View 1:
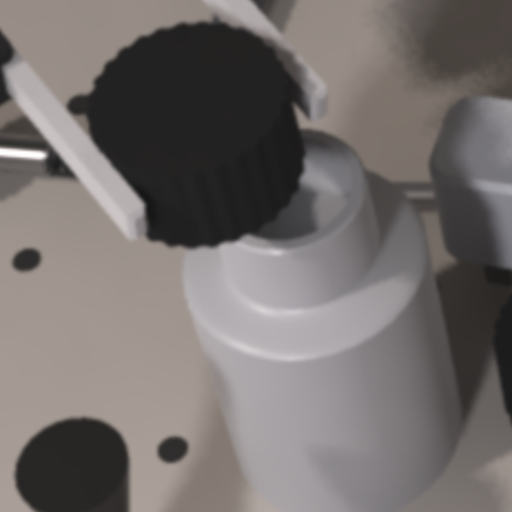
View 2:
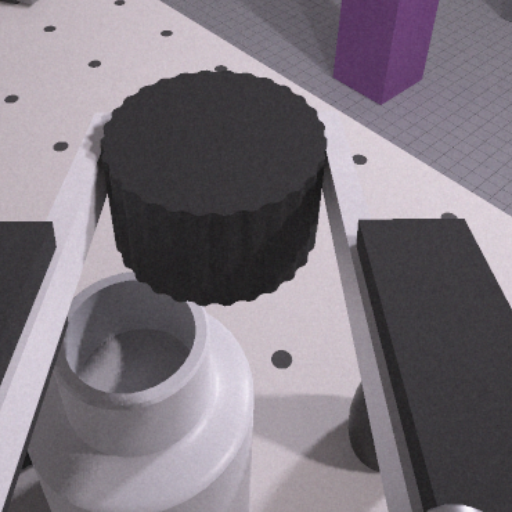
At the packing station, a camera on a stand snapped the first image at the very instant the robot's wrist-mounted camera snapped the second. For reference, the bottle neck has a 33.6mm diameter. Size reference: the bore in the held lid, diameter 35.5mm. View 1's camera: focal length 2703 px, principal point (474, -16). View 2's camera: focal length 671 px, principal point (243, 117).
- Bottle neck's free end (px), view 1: (286, 187)
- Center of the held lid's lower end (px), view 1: (207, 170)
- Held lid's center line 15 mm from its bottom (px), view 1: (193, 121)
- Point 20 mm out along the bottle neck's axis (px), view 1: (270, 126)
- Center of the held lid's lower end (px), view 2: (216, 222)
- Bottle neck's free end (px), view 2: (130, 332)
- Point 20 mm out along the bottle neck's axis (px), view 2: (120, 271)
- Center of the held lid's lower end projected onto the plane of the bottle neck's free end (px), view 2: (217, 307)
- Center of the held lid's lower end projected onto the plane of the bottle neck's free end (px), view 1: (232, 254)
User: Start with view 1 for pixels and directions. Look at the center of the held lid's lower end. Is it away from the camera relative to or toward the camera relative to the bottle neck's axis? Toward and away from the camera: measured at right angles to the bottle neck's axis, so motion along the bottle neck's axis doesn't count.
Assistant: Toward
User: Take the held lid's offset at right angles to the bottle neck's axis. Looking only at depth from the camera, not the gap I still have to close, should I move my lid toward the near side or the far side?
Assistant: Toward the far side.
